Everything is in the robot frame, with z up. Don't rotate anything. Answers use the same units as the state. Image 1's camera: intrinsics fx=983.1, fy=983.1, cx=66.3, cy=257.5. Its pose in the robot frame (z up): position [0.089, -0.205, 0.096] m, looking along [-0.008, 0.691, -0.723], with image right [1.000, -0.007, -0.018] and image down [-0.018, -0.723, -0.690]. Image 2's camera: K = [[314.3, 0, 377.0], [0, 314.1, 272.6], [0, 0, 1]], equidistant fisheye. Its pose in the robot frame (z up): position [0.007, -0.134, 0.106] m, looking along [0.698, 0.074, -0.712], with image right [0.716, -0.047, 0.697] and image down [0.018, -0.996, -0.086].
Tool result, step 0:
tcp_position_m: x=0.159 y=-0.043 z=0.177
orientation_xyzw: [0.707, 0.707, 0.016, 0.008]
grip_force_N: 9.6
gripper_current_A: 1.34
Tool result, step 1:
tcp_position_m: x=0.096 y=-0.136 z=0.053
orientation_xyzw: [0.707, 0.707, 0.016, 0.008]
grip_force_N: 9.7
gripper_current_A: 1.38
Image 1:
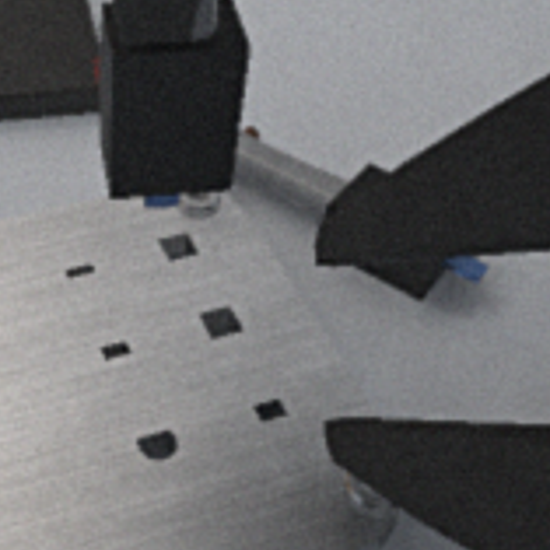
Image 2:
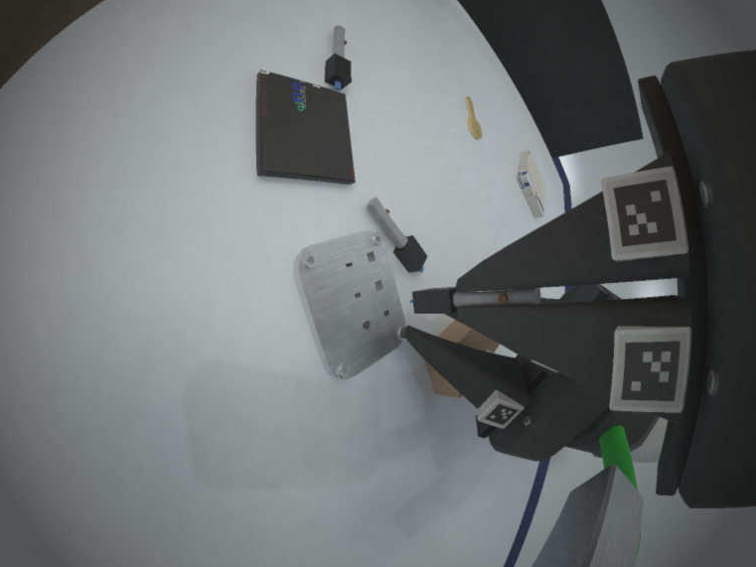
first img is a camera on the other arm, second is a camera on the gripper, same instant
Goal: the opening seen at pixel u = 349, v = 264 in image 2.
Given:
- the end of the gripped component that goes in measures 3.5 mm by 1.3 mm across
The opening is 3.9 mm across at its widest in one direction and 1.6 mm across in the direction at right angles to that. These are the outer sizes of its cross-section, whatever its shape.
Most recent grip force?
9.7 N
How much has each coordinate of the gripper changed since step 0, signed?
x=-0.063 y=-0.093 z=-0.124
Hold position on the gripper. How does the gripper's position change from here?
x=0.000 y=0.000 z=0.000
